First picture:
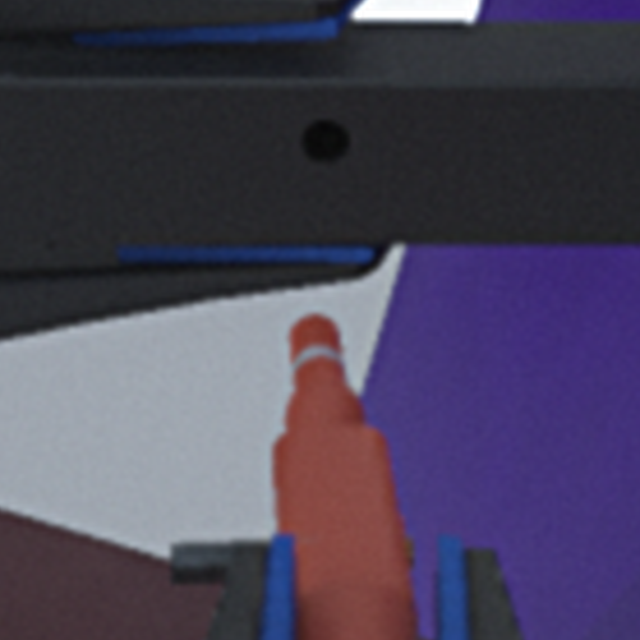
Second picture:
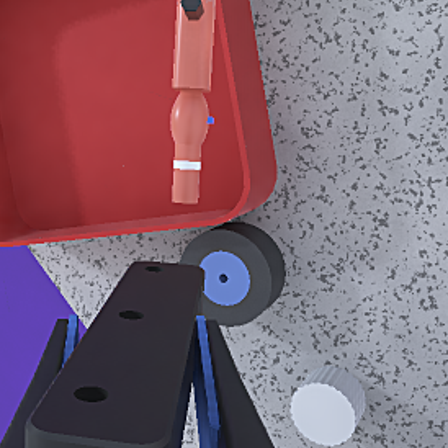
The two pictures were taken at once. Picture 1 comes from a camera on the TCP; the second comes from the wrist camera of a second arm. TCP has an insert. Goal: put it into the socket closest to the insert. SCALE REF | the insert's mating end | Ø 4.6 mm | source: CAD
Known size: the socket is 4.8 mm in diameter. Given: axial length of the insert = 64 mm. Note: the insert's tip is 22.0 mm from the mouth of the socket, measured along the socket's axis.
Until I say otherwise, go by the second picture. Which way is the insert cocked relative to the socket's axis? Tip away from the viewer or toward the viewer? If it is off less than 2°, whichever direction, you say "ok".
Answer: Toward

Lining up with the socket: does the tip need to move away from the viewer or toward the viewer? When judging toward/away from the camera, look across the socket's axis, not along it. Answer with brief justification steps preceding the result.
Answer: The second picture: tip at [184, 202], socket at [131, 315]
The first picture: tip at [314, 335], socket at [325, 141]
Let g be the gap along the axis, d the offset away from the second picture's camera, and s the offset to the right in the second picture
s ≈ 8.5 mm
In the second picture it looks 20.1 mm out along the axis: 0.95 g + 0.32 d - 0.01 s = 20.1
In the first picture it looks -1.0 mm across the axis (right is positive): 0.99 d + 0.11 s = -1.0
Solving: g = 21.9 mm, d = -2.0 mm
Answer: Away
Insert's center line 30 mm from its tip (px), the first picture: [339, 537]
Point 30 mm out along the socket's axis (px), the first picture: [325, 294]
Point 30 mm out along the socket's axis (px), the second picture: [139, 153]
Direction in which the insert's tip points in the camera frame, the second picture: [-0.05, 1.00, 0.08]
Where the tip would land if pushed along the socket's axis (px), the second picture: [177, 321]
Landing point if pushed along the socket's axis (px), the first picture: [315, 221]

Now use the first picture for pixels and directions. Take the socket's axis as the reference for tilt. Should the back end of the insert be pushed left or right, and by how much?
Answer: Left, 4°
